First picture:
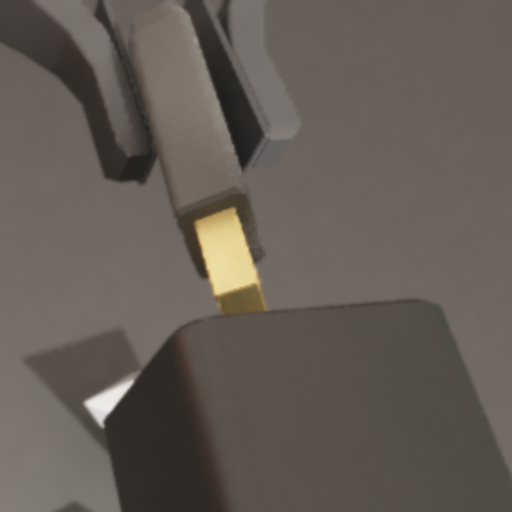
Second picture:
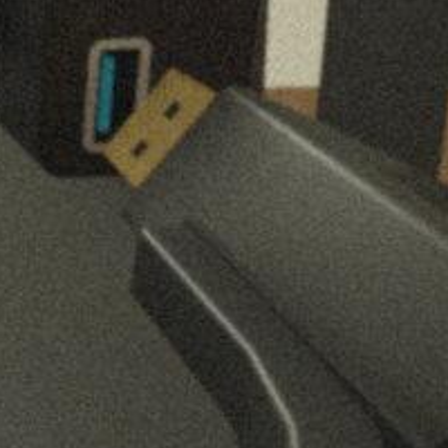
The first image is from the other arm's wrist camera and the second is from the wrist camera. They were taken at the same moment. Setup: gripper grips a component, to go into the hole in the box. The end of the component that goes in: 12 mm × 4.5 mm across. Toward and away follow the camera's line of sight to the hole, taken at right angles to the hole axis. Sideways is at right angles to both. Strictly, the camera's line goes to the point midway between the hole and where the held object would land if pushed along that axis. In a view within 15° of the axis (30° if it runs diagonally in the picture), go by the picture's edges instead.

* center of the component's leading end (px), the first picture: (245, 314)
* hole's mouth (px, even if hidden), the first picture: (264, 379)
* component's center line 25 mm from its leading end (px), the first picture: (199, 166)
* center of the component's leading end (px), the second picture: (151, 118)
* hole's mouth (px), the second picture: (116, 96)
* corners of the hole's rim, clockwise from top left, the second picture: (99, 49), (141, 47), (132, 141), (92, 143)
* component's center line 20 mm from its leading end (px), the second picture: (241, 201)
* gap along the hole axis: 0.009 m
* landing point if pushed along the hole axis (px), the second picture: (116, 96)
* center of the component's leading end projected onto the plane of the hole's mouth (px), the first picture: (264, 379)
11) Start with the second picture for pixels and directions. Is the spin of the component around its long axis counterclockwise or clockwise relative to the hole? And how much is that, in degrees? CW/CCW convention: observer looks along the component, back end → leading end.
32° clockwise
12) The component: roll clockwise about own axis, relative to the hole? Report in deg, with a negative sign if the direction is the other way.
32
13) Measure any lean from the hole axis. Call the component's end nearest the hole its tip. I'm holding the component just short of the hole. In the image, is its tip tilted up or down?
Up
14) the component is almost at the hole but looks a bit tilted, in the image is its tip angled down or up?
its tip is angled up.
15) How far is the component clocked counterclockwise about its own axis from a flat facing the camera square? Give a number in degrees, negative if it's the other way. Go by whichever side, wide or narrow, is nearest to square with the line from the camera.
13
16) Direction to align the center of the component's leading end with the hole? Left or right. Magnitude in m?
0.000 m
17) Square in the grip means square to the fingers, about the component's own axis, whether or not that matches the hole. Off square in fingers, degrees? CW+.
+31°
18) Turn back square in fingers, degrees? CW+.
-31°
